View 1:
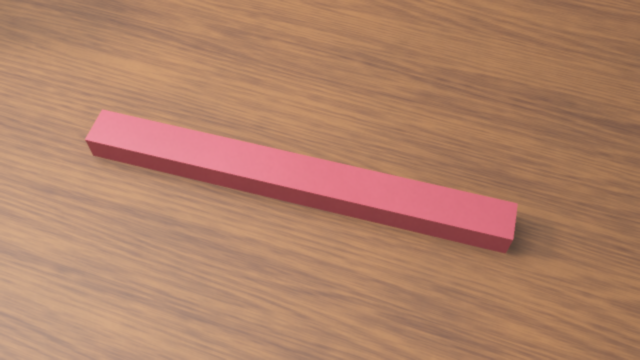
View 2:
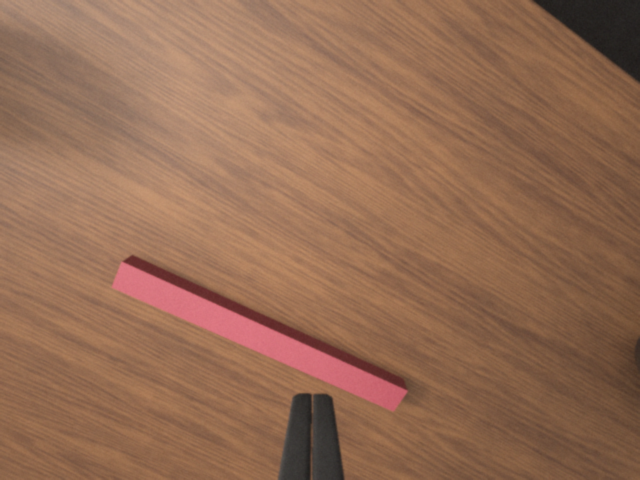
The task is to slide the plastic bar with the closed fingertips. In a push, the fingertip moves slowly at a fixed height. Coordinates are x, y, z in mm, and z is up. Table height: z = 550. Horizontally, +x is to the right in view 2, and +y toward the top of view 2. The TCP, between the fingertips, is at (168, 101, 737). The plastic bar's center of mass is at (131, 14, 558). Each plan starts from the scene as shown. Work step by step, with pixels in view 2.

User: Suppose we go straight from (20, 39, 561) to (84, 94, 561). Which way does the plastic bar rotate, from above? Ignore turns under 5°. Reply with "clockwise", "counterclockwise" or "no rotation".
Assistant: Center of mass: (267, 336)
Path: (115, 310) to (196, 238)
Looking along the push, its line passes 91 mm left of the center of mass.
Pushing on the left turns it clockwise.
Answer: clockwise

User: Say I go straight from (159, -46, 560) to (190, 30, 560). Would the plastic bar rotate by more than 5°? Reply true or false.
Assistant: Center of mass: (267, 336)
Path: (305, 403) to (344, 319)
Looking along the push, its line passes 48 mm right of the center of mass.
Pushing on the right turns it counterclockwise.
Answer: true

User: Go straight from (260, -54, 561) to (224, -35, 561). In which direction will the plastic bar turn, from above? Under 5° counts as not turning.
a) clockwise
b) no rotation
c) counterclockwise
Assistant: Center of mass: (267, 336)
Path: (428, 411) to (385, 392)
The line of the push goes through the center of mass.
That leaves almost no lever to turn it.
Answer: b

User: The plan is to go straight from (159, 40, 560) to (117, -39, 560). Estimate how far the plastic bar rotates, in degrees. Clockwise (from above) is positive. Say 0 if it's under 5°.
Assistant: Center of mass: (267, 336)
Path: (302, 306) to (252, 396)
Looking along the push, its line passes 12 mm left of the center of mass.
Pushing on the left turns it clockwise.
Answer: 31

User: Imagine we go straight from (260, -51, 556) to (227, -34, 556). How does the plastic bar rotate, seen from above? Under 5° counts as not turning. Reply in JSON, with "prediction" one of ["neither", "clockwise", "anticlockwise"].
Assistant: Center of mass: (267, 336)
Path: (426, 404) to (388, 387)
Looking along the push, its line passes 1 mm right of the center of mass.
That leaves almost no lever to turn it.
Answer: {"prediction": "neither"}

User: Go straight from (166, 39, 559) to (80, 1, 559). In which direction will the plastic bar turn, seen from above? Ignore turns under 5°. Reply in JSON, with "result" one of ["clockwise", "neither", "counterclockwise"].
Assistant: Center of mass: (267, 336)
Path: (312, 307) to (202, 353)
Looking along the push, its line passes 8 mm right of the center of mass.
Pushing on the right turns it counterclockwise.
Answer: {"result": "counterclockwise"}
